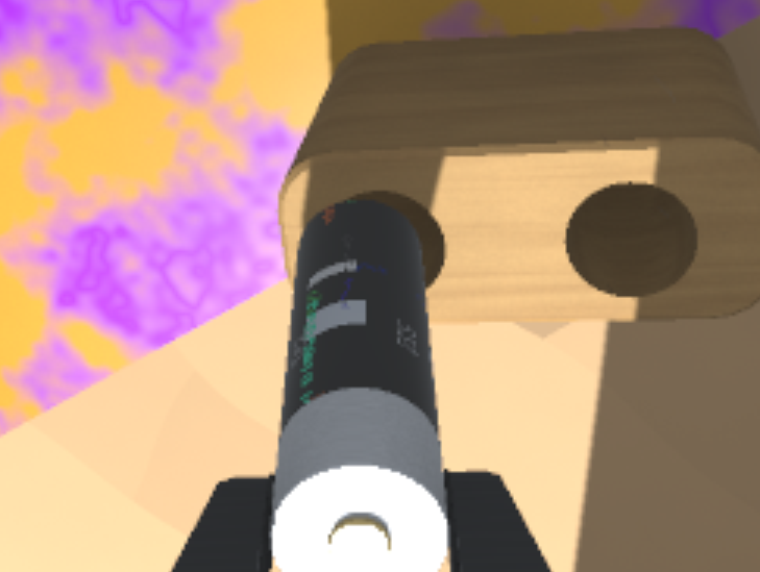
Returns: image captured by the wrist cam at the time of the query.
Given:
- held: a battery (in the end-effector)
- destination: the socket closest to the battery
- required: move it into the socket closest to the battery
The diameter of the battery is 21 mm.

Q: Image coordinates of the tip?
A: [359, 254]
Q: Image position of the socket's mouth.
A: [383, 247]
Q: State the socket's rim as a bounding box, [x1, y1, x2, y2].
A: [321, 191, 445, 301]
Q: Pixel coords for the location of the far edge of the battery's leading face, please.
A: [345, 306]
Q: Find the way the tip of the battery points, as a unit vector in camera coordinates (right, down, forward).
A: [0.00, -0.37, 0.93]
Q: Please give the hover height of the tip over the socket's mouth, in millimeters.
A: 3.2
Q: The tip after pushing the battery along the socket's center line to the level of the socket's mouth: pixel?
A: [362, 245]
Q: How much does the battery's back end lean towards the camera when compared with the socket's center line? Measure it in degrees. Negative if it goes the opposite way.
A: +2
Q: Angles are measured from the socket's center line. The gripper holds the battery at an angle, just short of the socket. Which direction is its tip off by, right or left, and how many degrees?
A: Left, 8 degrees
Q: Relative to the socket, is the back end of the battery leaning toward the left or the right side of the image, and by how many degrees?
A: Toward the right side, 8 degrees
